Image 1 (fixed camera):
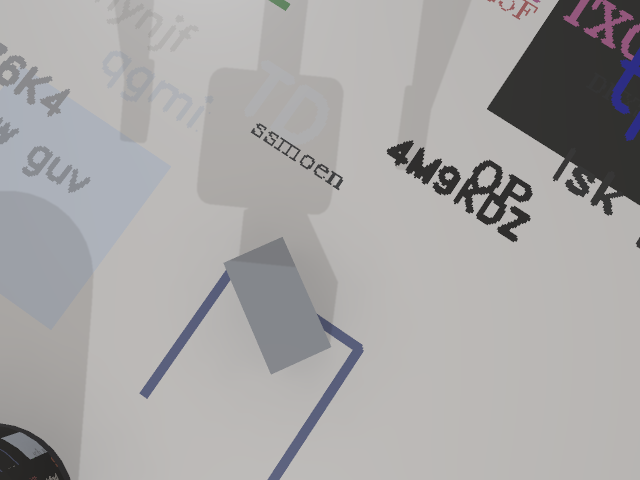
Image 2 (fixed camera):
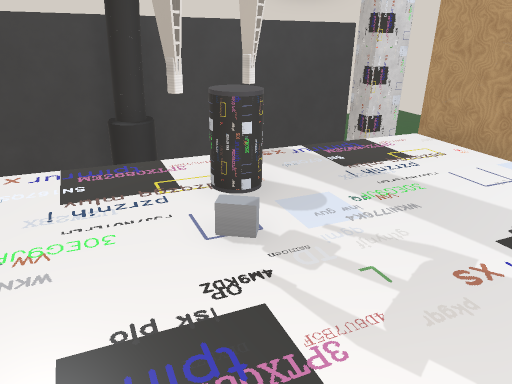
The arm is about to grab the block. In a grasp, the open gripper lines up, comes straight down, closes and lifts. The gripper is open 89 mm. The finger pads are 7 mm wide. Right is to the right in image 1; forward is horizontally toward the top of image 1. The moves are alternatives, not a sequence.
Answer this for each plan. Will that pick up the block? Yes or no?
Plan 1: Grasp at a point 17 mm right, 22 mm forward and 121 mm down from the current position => Yes
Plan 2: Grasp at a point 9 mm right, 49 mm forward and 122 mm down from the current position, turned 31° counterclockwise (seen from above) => Yes
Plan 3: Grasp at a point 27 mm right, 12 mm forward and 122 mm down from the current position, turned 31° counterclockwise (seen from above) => No
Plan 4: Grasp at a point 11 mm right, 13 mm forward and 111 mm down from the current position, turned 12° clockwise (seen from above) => No
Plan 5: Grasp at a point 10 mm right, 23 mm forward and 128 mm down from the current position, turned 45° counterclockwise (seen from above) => Yes
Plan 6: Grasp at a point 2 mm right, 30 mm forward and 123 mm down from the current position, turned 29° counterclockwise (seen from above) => Yes
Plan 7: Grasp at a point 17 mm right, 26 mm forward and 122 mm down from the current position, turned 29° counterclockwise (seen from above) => Yes
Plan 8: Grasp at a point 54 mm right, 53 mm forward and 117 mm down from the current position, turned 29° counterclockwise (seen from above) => No
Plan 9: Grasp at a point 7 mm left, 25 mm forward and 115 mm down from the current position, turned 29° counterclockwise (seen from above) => Yes
